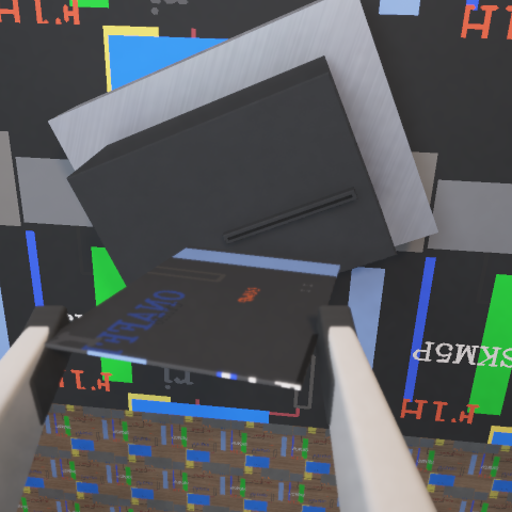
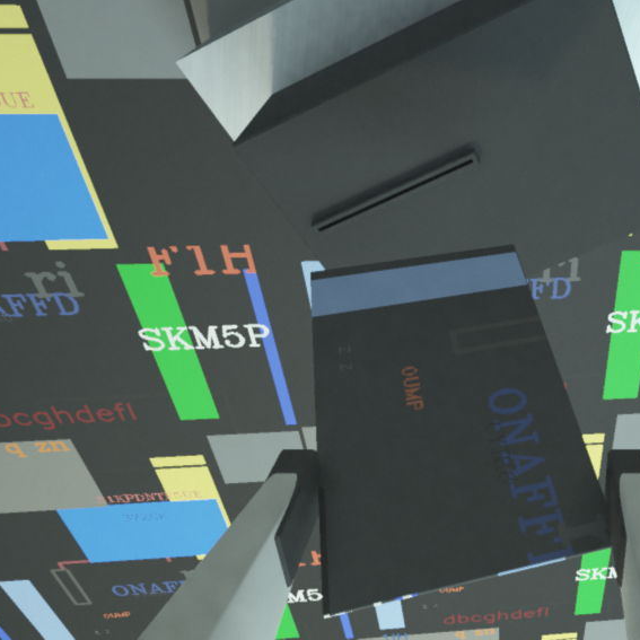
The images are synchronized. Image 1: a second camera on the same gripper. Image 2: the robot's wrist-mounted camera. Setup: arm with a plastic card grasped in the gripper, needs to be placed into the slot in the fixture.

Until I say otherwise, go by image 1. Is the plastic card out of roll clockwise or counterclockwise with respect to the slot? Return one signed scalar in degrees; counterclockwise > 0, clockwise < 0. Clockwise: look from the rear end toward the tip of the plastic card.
-23
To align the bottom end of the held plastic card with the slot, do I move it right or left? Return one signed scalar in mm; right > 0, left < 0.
8.3
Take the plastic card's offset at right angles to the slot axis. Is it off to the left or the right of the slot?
left
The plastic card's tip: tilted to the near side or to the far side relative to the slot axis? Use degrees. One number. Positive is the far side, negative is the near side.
12
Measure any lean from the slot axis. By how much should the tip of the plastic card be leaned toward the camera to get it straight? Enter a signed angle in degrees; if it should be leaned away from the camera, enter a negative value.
12°
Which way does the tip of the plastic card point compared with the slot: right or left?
Right
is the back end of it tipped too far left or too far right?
left
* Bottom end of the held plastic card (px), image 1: [262, 255]
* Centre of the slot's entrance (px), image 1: [288, 218]
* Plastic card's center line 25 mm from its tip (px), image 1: [243, 275]
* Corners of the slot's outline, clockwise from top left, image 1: [229, 237], [349, 195], [350, 198], [230, 239]
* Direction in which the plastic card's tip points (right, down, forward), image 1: [0.25, -0.13, 0.96]
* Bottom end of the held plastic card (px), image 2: [415, 258]
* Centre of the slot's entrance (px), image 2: [393, 196]
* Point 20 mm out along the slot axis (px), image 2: [388, 226]
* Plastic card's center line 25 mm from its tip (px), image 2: [429, 327]
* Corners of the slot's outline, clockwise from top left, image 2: [320, 227], [468, 159], [470, 163], [322, 230]
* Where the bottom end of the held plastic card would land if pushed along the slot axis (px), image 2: [420, 199]
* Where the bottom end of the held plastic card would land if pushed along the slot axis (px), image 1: [268, 213]
